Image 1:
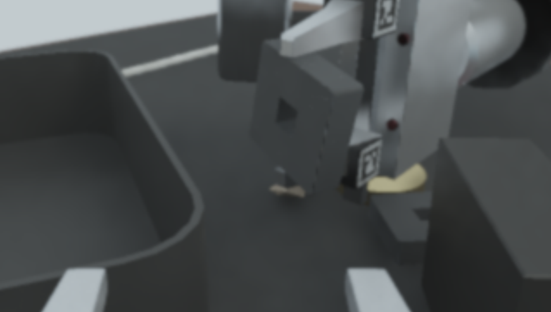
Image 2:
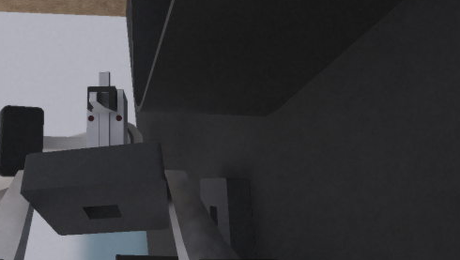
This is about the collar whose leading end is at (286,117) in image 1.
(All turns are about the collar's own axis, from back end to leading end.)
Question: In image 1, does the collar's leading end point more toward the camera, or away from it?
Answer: toward

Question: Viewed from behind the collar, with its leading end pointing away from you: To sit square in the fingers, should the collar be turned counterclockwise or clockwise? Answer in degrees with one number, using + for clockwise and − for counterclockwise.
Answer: 11

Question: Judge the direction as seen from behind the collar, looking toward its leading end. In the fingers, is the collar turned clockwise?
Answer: no

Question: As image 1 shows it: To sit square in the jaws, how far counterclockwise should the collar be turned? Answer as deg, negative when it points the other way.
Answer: 11
